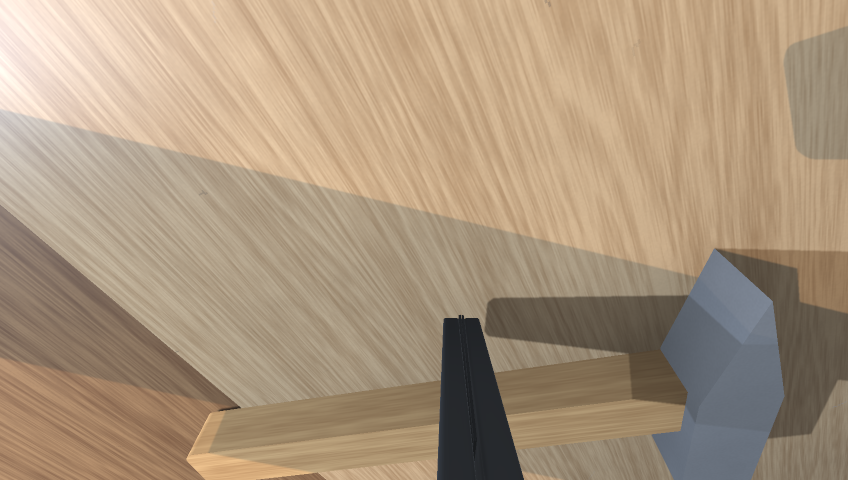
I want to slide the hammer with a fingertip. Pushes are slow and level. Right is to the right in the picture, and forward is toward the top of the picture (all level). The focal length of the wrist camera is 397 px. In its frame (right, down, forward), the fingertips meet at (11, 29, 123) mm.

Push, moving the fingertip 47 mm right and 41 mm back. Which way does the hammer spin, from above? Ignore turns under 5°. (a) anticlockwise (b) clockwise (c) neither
a
